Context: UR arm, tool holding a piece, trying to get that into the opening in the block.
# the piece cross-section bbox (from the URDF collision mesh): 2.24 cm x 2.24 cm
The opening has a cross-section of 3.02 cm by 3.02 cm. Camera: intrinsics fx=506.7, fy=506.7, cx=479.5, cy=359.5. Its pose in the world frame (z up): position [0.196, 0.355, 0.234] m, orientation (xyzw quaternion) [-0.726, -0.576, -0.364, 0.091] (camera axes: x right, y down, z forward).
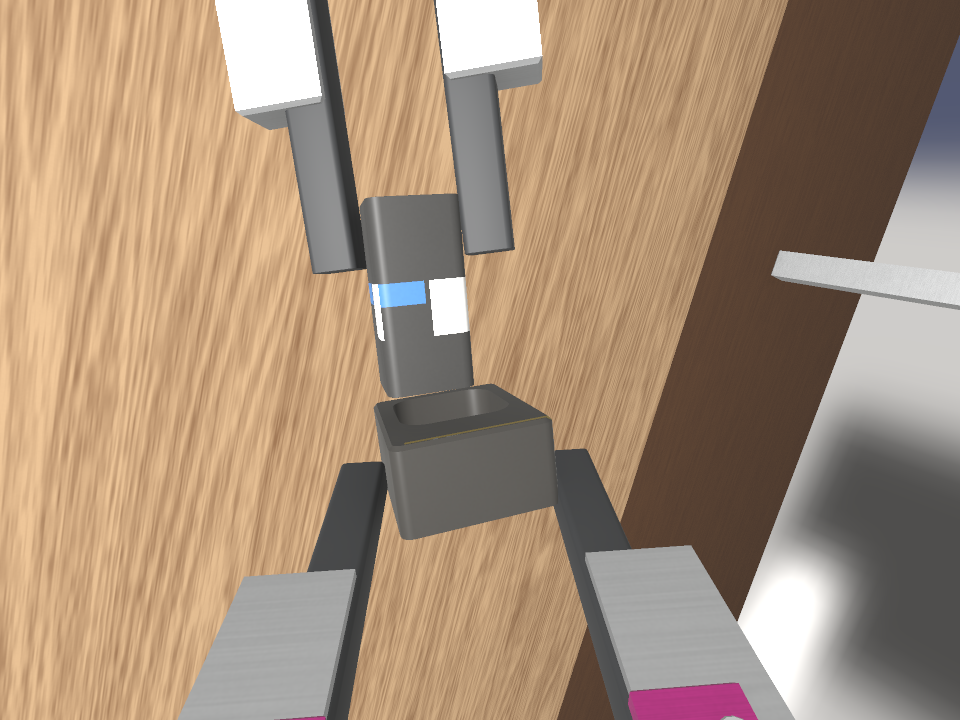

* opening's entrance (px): [448, 405]
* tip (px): [425, 382]
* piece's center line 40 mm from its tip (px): [410, 230]
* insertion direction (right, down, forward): [0.11, 0.98, 0.17]
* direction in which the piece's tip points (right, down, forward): [0.08, 0.98, 0.20]
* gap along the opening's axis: 8.6 mm
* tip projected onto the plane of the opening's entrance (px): [429, 413]

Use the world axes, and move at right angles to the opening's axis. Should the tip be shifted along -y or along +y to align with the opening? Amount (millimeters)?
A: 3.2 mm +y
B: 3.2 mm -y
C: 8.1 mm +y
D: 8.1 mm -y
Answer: C

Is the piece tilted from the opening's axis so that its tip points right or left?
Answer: left

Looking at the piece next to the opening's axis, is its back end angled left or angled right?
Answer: right

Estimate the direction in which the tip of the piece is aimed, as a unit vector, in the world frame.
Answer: [0.97, -0.14, 0.19]

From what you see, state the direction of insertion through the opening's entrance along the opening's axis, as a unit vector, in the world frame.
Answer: [0.96, -0.14, 0.23]

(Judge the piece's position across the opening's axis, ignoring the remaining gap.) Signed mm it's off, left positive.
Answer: 5.5 mm

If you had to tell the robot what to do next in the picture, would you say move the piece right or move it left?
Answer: I'd say move it right.

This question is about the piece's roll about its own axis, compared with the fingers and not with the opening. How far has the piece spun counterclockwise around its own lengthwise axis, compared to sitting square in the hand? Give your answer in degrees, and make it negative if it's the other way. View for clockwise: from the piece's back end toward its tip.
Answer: 24

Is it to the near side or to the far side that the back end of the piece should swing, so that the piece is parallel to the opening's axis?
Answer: far side

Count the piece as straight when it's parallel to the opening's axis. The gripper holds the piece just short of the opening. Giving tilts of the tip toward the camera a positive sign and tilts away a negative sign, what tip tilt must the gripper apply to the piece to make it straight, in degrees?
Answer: +2°

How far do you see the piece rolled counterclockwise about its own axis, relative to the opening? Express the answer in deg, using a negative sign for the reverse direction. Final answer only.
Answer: 1

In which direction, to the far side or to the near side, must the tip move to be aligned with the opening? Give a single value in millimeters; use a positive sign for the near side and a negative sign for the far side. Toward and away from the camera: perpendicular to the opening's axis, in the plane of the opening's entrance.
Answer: -6.8

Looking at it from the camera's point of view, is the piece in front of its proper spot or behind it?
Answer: front

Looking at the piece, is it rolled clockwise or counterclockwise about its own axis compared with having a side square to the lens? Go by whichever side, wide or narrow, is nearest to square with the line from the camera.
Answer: counterclockwise
